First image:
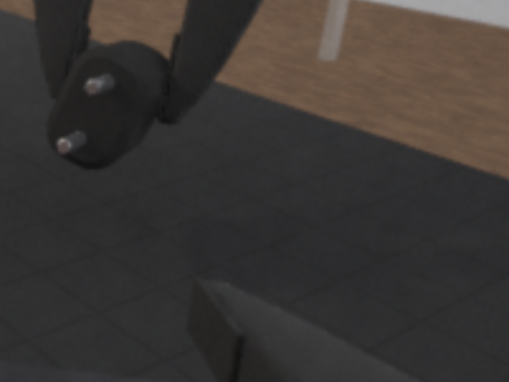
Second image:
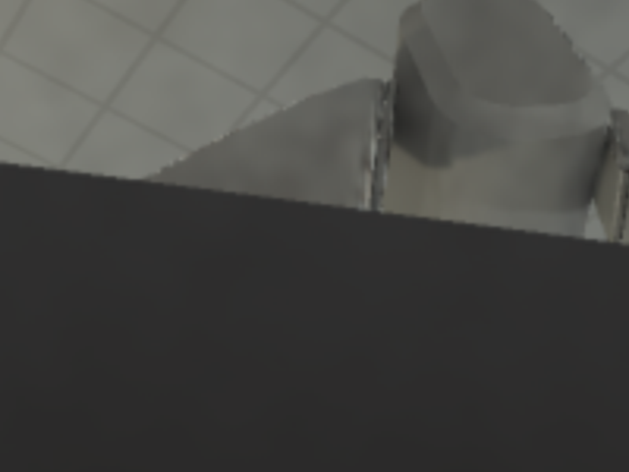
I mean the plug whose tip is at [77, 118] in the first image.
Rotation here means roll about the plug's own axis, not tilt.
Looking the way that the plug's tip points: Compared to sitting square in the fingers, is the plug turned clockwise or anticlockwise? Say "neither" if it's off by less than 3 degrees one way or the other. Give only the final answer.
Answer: anticlockwise

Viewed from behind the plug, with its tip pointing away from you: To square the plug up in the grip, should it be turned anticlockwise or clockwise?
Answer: clockwise

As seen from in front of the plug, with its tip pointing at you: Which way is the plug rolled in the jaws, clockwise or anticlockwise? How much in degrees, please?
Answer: clockwise, 18 degrees

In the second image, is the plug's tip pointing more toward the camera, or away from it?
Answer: away

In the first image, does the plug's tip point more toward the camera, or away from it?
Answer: toward
